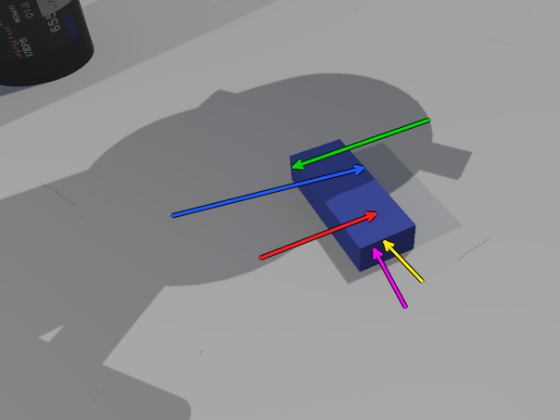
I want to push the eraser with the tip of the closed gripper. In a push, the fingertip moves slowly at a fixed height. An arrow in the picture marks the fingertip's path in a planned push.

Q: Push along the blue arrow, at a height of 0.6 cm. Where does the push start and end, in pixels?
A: From (172, 215) to (362, 168)

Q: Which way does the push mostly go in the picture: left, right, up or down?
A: right

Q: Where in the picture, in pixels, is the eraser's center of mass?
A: (349, 200)

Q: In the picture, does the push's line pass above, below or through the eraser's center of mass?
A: Above it

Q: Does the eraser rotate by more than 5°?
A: Yes.
